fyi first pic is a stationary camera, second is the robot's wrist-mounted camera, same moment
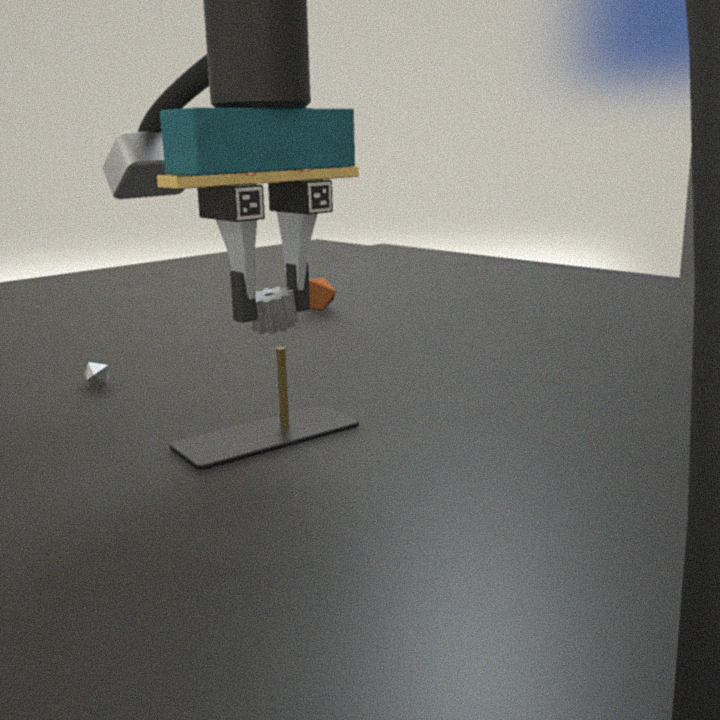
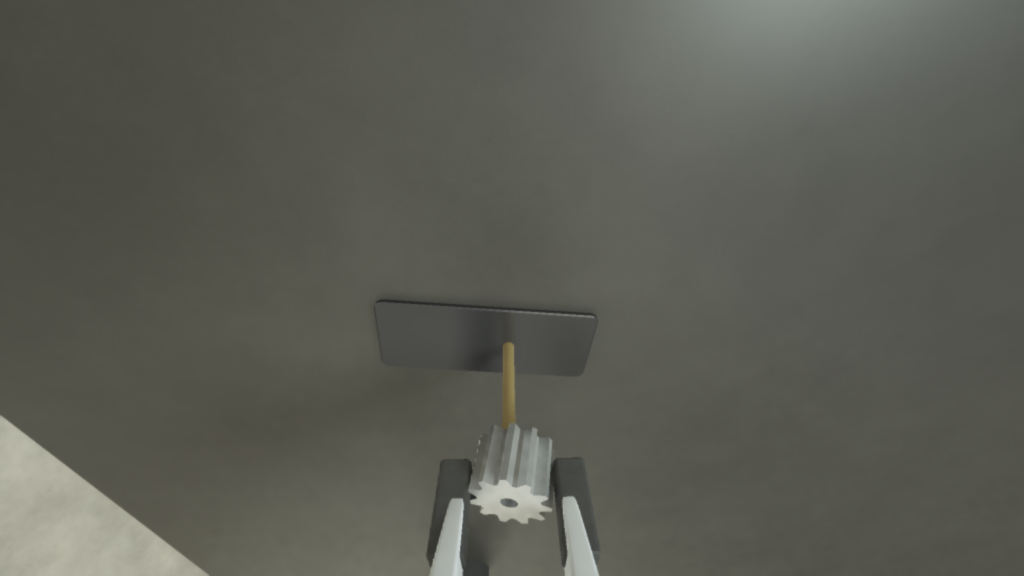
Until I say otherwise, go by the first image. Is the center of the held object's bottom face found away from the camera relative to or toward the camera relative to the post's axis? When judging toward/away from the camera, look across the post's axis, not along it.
away
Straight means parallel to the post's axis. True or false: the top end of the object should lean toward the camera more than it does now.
False
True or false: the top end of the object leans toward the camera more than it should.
True
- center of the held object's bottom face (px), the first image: x=275, y=325
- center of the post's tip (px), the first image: x=280, y=348
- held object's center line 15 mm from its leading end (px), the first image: x=270, y=300
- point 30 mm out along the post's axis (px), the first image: x=277, y=293
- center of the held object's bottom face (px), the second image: x=517, y=446
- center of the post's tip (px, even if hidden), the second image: x=508, y=433
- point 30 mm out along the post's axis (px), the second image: x=509, y=520
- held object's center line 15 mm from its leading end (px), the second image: x=510, y=491
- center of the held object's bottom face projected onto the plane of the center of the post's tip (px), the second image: x=516, y=419
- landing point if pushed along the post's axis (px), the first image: x=276, y=344
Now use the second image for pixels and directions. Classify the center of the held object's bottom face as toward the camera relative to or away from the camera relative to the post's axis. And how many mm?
toward, 8 mm
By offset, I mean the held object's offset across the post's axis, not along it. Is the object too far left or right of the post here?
right
